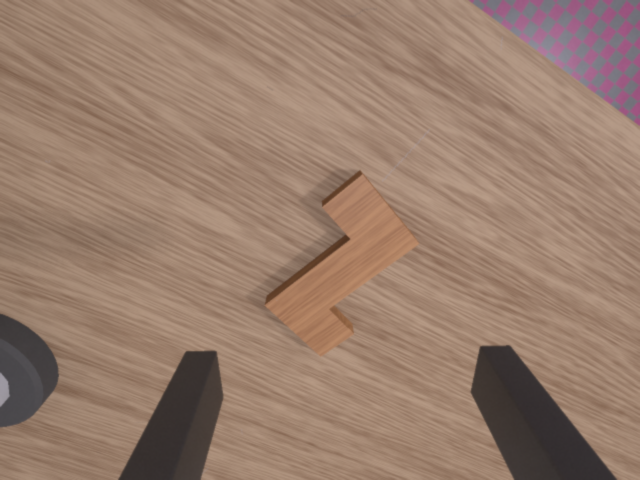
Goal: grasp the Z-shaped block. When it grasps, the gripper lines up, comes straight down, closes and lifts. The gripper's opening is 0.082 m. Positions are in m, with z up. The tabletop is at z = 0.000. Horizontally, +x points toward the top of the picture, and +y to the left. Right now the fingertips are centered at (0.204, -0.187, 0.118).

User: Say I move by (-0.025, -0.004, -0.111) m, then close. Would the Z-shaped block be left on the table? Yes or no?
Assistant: No

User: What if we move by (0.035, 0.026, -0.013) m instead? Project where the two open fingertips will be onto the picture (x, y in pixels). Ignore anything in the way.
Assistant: (134, 260) and (395, 256)

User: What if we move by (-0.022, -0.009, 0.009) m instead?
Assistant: (249, 447) and (501, 442)
